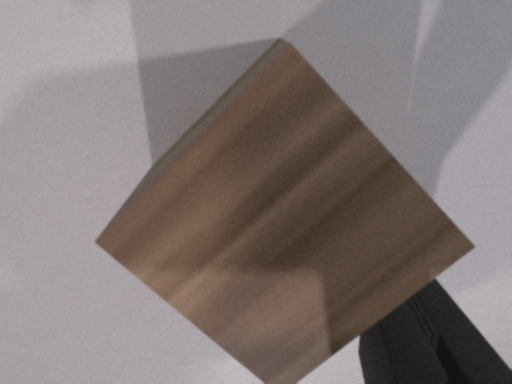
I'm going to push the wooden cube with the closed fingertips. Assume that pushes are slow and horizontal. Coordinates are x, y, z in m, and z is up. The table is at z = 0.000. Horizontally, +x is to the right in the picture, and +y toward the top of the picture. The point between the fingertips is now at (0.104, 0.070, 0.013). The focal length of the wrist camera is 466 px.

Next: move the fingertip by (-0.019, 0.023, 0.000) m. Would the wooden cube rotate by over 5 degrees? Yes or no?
No
